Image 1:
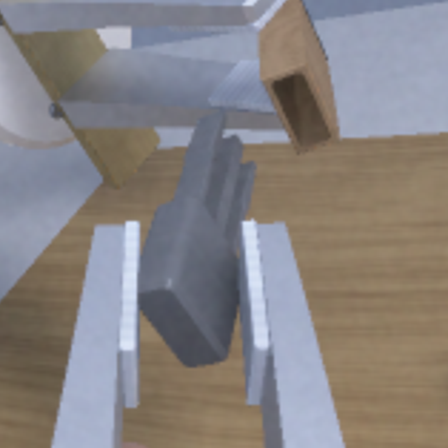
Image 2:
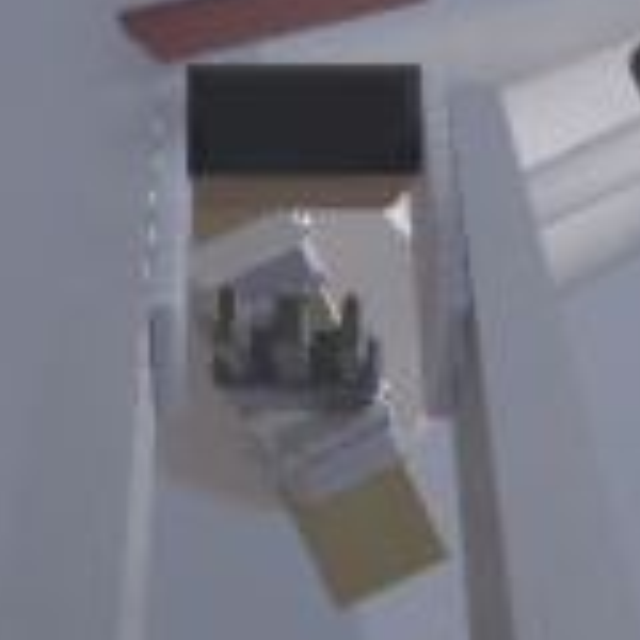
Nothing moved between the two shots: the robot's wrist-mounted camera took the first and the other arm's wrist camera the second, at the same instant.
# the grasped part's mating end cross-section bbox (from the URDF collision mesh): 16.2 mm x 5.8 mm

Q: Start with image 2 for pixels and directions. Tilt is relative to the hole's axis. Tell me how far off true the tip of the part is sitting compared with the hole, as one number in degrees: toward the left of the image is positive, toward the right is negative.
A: 3°
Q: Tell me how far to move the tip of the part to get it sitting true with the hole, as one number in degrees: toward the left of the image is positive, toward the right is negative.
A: -3°
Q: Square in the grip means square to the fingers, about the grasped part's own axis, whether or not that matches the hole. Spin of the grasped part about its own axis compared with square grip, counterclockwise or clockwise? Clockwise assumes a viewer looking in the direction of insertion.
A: counterclockwise
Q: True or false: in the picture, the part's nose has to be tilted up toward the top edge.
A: False
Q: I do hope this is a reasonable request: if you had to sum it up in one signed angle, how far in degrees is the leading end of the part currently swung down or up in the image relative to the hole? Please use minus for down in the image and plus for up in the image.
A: +8°
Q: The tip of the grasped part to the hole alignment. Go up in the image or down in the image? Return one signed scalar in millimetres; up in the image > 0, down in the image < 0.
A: 15.8
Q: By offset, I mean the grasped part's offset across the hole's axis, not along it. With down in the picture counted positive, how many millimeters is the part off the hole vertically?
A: 15.8 mm
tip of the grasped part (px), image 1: (227, 142)
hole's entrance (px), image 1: (301, 111)
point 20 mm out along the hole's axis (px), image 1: (308, 178)
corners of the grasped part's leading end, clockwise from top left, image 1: (197, 118), (224, 109), (257, 166), (231, 174)
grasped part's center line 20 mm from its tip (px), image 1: (210, 211)
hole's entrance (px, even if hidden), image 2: (295, 167)
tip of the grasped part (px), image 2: (288, 319)
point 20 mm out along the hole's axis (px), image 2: (291, 190)
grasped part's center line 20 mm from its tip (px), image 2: (294, 348)
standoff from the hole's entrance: 1.0 mm
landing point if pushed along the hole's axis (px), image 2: (288, 318)
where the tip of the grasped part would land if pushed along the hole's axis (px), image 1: (227, 139)
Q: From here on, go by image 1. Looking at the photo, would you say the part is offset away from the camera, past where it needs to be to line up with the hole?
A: Yes
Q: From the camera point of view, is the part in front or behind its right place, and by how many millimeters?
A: Behind, 6.0 mm
